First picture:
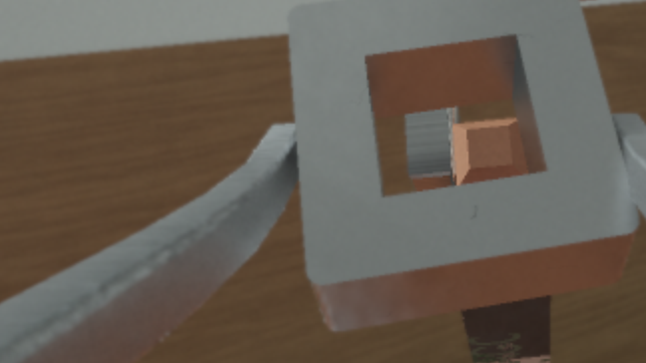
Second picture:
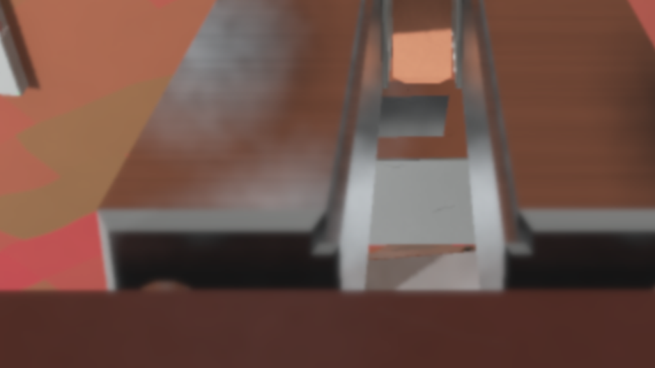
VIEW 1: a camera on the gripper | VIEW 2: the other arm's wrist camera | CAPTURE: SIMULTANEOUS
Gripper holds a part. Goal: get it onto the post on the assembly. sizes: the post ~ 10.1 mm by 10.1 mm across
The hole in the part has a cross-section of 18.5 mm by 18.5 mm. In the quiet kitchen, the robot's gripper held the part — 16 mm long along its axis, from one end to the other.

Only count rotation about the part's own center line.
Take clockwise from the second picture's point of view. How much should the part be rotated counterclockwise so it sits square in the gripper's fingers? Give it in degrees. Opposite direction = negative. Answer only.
8
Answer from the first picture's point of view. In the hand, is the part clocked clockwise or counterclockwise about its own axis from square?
Counterclockwise
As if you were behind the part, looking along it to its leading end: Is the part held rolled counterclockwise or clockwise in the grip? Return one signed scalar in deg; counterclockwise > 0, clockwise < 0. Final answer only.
8
